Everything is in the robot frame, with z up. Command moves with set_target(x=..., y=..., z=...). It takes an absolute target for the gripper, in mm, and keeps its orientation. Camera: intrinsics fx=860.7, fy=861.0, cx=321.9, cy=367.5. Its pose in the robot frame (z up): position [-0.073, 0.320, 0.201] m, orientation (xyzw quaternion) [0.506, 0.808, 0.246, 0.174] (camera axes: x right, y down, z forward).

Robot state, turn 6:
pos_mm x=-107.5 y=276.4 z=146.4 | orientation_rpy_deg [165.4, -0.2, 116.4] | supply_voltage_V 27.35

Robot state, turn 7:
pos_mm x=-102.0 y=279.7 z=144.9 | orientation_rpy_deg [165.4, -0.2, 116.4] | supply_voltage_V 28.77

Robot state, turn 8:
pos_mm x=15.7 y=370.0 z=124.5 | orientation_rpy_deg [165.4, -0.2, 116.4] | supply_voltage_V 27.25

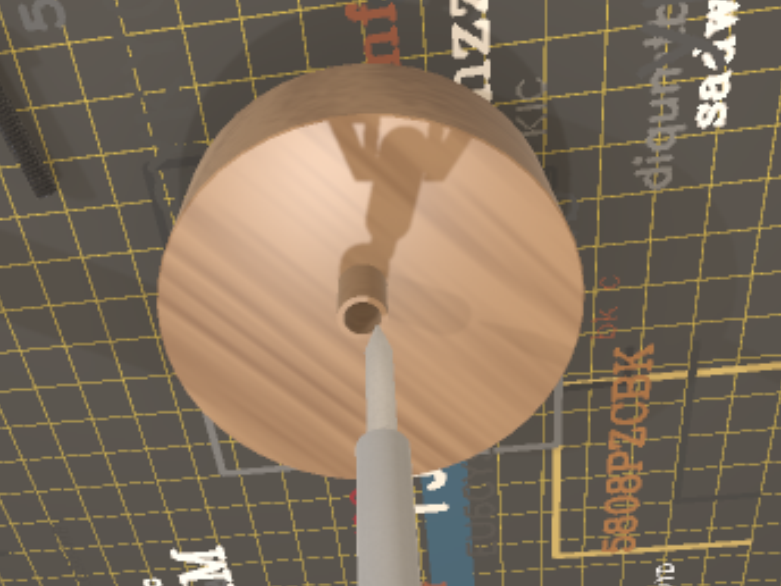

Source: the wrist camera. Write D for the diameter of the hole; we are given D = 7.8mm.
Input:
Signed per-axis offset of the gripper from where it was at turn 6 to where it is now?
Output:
x=123.2 y=93.6 z=-21.9
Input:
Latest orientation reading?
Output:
[165.4, -0.2, 116.4]
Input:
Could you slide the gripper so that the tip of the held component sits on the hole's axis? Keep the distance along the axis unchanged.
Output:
set_target(x=17.0, y=367.3, z=124.5)
